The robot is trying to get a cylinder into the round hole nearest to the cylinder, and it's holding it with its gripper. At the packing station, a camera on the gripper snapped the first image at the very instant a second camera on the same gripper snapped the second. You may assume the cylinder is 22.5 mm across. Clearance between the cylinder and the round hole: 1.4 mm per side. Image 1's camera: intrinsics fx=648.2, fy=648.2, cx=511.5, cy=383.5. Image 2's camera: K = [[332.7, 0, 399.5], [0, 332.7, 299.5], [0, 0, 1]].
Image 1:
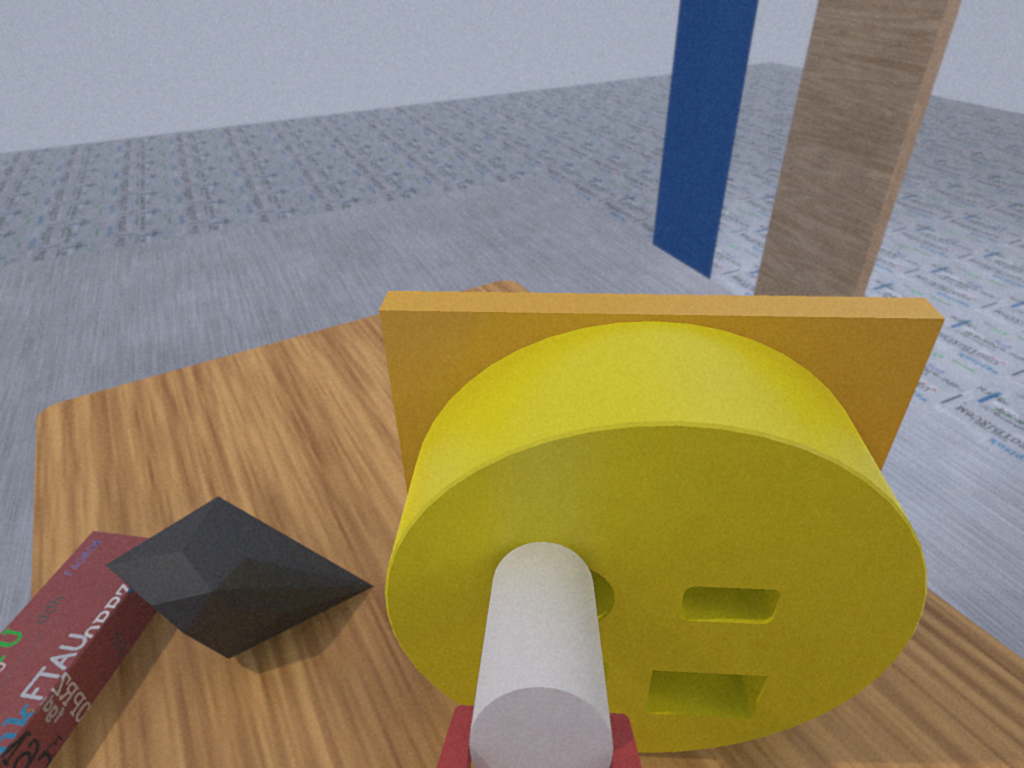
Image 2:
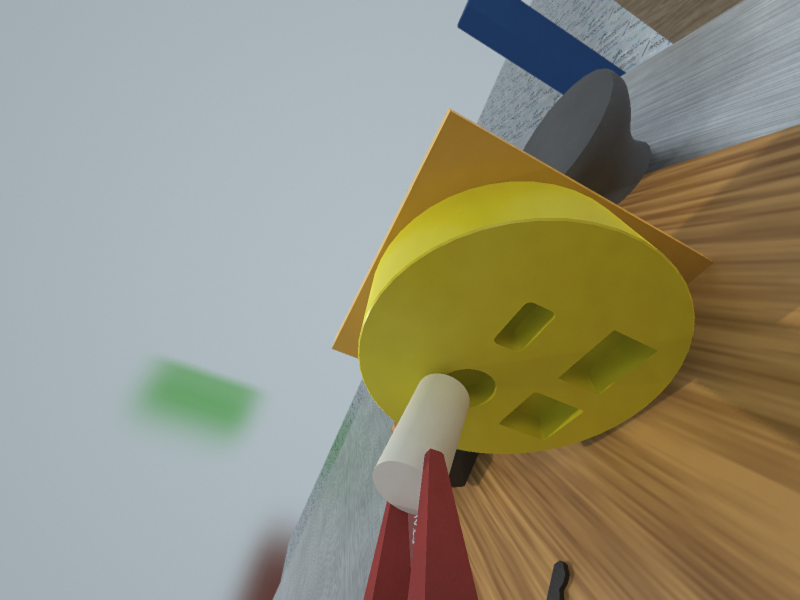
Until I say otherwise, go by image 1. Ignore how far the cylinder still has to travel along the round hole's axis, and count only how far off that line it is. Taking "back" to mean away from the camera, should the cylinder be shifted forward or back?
back

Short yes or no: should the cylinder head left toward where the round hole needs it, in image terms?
No

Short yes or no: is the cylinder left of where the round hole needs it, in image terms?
Yes

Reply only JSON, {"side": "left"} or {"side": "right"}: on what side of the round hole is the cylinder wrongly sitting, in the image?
{"side": "left"}

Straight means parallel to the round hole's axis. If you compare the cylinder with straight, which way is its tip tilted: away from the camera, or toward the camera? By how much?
Away from the camera, 20 degrees
